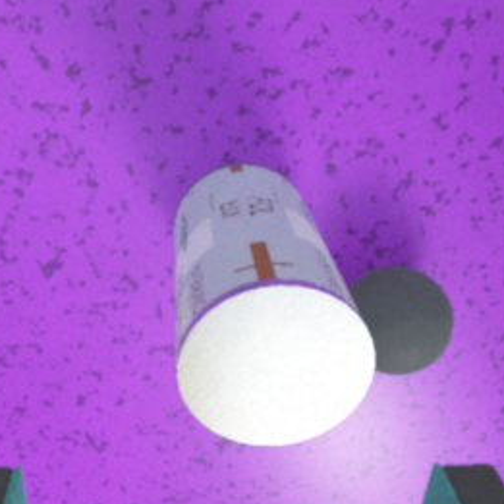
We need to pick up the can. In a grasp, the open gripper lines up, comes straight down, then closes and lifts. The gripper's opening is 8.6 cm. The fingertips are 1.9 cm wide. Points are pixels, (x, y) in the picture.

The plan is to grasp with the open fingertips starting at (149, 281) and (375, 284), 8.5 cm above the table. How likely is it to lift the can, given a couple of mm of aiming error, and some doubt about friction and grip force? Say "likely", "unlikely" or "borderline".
likely
